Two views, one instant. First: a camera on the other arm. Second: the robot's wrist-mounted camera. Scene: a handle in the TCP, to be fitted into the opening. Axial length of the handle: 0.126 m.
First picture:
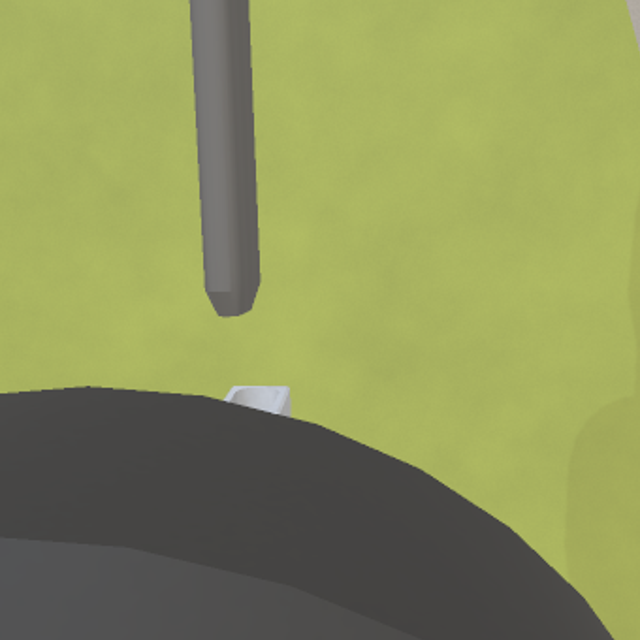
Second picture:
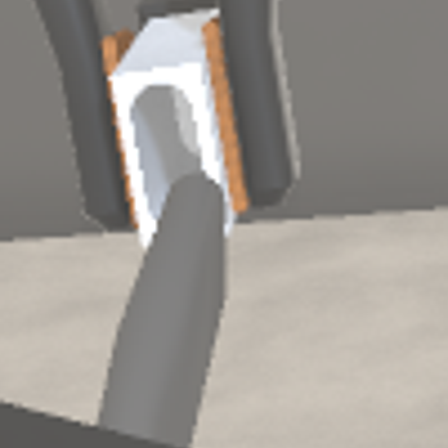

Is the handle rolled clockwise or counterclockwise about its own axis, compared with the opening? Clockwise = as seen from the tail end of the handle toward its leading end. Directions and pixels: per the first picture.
clockwise
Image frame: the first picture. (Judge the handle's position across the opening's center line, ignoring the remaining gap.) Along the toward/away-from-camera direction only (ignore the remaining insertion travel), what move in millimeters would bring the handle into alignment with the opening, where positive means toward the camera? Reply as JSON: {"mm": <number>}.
{"mm": 6.1}
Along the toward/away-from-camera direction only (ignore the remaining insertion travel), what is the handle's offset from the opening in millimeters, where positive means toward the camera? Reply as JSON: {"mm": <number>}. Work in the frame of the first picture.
{"mm": -6.1}
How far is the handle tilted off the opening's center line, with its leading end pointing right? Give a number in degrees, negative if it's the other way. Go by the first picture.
1
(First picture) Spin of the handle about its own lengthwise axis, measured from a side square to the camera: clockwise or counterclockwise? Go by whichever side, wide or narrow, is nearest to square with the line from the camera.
clockwise
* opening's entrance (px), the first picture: (253, 398)
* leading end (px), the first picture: (234, 312)
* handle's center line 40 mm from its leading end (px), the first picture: (221, 33)
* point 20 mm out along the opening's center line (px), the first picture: (250, 262)
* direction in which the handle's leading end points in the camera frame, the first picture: [0.02, 0.98, 0.21]
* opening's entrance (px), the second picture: (170, 157)
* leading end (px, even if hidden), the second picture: (199, 235)
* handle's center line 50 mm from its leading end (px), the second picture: (152, 397)
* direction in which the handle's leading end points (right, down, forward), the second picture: [0.03, -0.32, 0.95]
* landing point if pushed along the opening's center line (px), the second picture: (210, 207)
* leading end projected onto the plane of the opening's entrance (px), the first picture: (237, 390)
